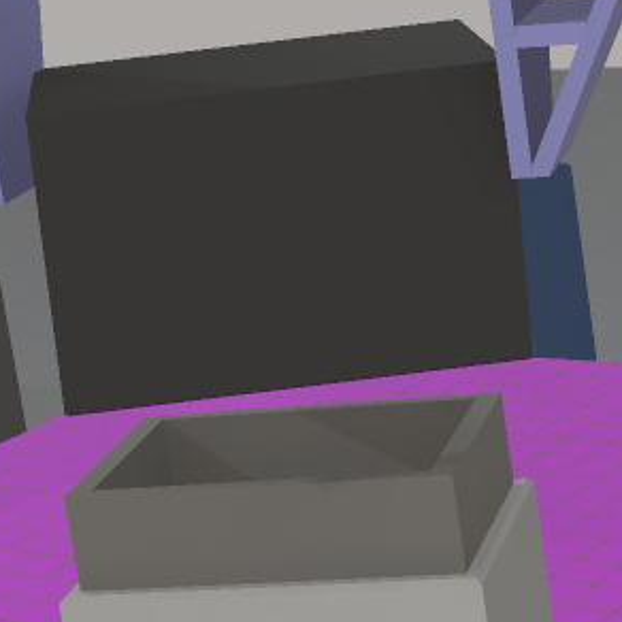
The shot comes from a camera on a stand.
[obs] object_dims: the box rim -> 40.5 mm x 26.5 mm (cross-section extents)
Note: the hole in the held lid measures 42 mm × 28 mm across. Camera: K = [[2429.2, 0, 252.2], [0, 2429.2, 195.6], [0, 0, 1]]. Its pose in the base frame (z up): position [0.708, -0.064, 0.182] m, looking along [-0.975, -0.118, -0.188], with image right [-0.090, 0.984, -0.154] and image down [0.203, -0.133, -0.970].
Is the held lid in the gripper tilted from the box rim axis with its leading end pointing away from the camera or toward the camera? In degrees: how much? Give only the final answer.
1 deg away
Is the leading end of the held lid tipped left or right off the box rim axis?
Left
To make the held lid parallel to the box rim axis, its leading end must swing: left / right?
Right
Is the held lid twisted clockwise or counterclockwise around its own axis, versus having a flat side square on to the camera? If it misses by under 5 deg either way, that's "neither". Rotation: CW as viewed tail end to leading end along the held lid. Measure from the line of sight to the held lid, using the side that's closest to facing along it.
neither
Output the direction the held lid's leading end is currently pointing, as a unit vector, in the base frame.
[-0.01, -0.04, -1.00]
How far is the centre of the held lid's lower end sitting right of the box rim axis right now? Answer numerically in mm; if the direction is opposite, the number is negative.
1.5
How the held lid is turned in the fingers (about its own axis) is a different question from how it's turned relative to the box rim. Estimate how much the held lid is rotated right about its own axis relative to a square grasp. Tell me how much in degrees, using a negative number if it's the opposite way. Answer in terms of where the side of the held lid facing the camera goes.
20
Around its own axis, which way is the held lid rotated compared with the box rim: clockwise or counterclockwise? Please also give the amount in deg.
20 deg counterclockwise
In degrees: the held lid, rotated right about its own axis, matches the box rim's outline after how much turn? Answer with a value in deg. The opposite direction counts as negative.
-20
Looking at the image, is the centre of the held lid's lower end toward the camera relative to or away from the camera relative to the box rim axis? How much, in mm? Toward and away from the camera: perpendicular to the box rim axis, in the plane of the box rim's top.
9.6 mm toward
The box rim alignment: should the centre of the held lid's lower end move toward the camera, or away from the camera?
Away
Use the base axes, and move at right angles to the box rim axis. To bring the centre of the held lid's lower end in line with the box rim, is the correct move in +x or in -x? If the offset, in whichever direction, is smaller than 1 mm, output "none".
-x
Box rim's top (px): (287, 443)
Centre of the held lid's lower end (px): (288, 347)
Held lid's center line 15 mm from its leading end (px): (271, 200)
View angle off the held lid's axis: 75 deg
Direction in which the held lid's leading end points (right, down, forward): [0.11, 0.97, 0.20]
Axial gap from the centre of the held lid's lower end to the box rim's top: 12.7 mm
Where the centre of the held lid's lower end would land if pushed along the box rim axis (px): (307, 468)
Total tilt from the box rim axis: 3 deg
